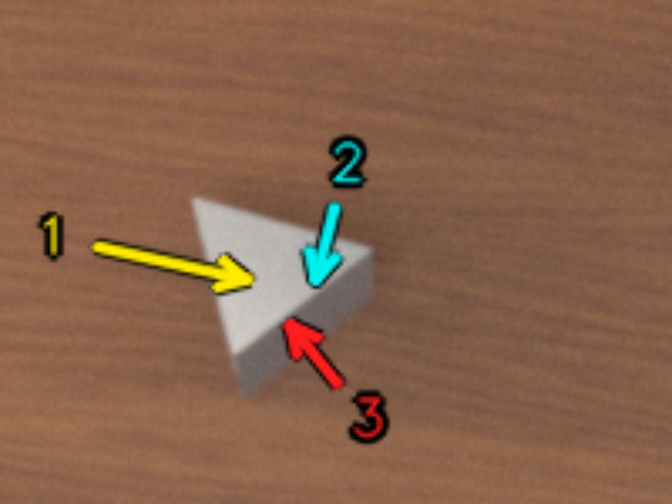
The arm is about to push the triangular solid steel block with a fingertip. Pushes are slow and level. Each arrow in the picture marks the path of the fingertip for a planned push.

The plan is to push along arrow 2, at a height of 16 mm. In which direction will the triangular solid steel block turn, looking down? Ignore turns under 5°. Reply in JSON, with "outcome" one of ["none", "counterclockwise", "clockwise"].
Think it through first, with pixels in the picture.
The push goes from (334, 207) to (315, 280).
In the picture, it goes mostly down.
The center of mass is at (269, 289).
The push's line passes right of the center of mass.
Pushing down, right of the center of mass, turns it clockwise.
Answer: {"outcome": "clockwise"}
